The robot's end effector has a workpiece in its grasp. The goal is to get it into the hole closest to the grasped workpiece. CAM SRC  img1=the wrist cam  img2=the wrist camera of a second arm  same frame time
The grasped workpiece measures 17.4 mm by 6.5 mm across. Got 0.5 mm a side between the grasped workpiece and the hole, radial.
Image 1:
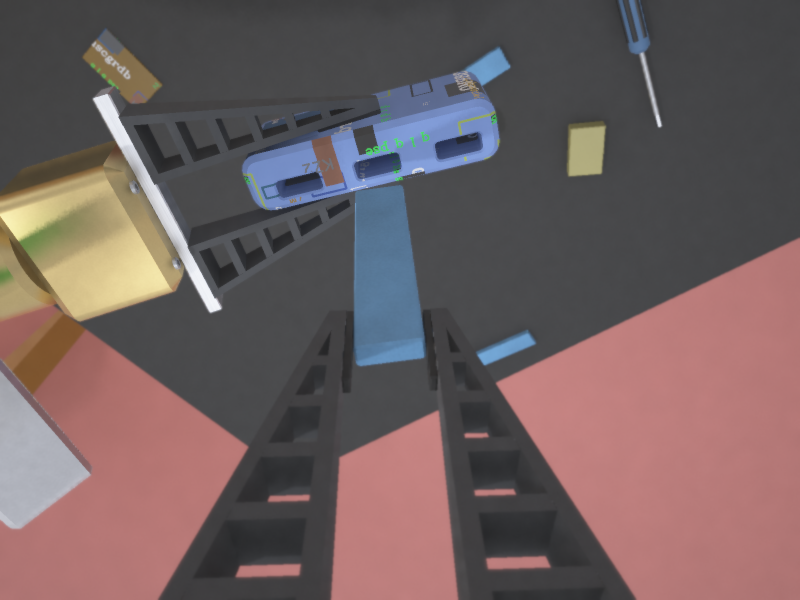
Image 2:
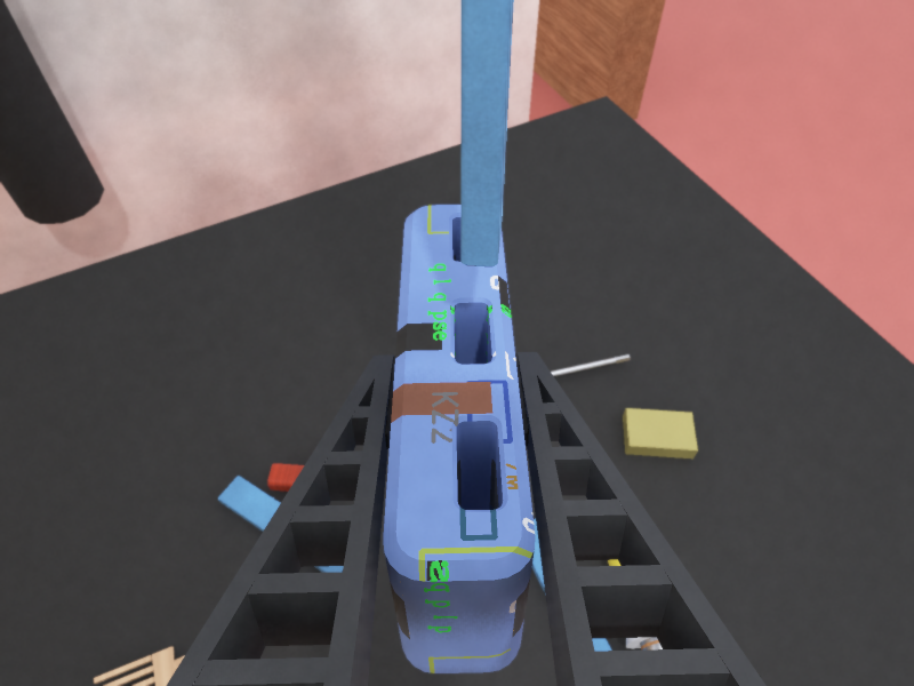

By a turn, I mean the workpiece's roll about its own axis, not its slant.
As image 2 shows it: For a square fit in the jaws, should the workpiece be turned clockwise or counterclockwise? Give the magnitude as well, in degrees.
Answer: Clockwise, 7 degrees
